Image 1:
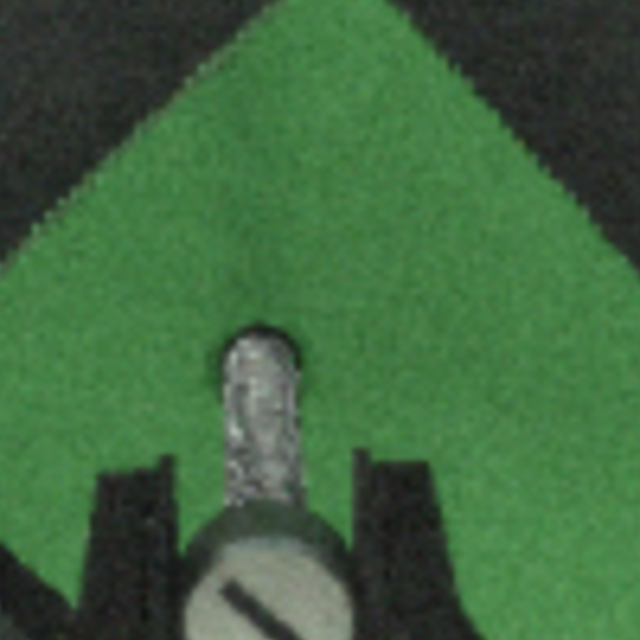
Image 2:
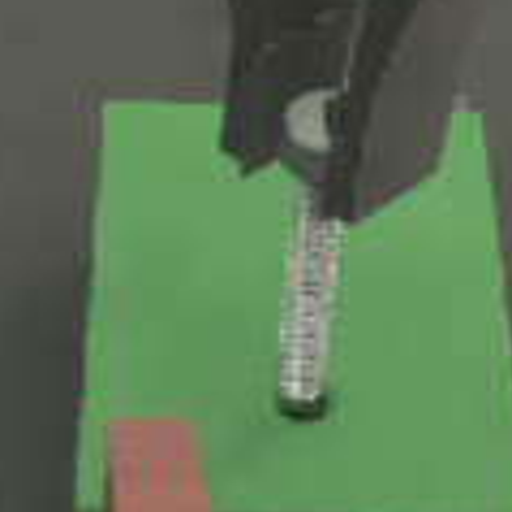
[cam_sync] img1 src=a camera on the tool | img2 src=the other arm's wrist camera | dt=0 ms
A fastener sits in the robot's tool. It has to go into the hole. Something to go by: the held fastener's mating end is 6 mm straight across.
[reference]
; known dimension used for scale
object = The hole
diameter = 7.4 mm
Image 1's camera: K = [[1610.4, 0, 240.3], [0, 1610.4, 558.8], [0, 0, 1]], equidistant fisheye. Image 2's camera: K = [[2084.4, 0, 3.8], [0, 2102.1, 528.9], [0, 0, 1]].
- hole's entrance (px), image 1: [260, 368]
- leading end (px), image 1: [260, 365]
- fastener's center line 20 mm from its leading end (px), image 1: [263, 461]
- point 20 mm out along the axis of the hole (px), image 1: [263, 462]
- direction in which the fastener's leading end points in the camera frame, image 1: [0.00, -0.47, 0.88]
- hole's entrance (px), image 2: [302, 398]
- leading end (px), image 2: [297, 387]
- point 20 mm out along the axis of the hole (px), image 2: [315, 285]
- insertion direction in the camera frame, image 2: [0.02, 0.68, 0.73]
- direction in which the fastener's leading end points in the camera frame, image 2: [0.02, 0.68, 0.73]
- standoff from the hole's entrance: 3.0 mm
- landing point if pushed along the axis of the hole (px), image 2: [295, 403]
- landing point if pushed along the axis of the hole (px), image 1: [260, 352]

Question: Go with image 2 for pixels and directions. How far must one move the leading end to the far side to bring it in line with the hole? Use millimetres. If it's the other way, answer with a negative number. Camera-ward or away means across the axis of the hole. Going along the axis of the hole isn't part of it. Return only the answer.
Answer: 1.2
